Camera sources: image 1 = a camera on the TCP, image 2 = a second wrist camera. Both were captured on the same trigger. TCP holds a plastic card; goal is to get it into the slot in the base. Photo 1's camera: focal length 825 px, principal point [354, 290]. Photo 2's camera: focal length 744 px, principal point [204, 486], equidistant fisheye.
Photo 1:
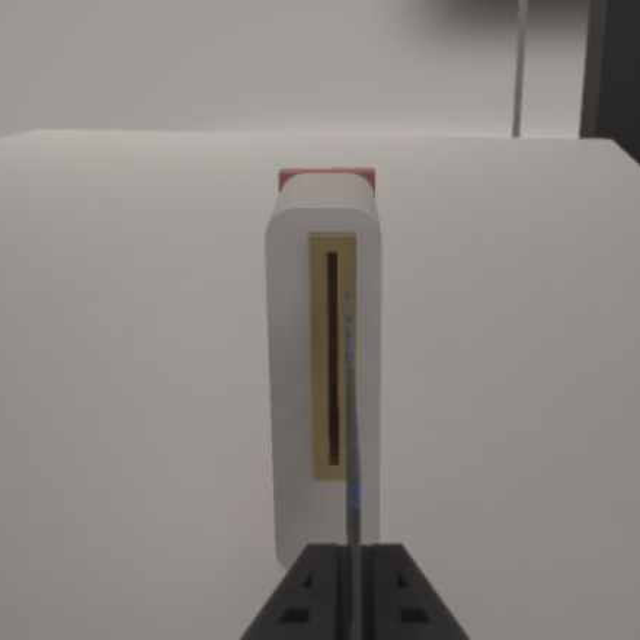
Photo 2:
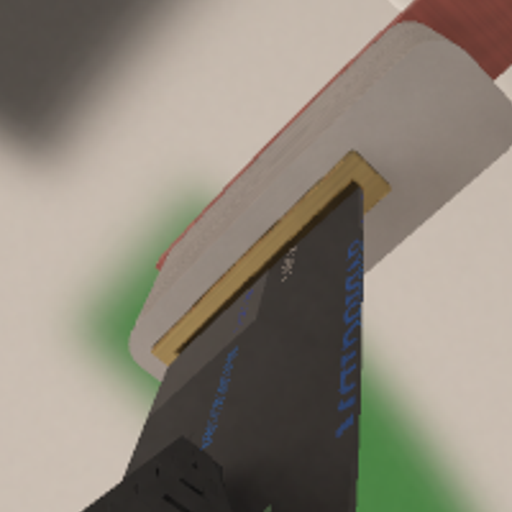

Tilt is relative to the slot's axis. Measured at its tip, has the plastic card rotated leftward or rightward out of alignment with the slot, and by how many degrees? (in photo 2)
Rightward, 2°

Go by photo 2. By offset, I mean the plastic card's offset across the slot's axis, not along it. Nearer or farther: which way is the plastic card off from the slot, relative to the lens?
Nearer

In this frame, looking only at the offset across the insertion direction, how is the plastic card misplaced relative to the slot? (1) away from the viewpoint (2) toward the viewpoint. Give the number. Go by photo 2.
2

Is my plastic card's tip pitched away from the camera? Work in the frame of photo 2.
No.

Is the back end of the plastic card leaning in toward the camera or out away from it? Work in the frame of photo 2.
away

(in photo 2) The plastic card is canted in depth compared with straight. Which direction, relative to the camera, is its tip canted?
Toward the camera
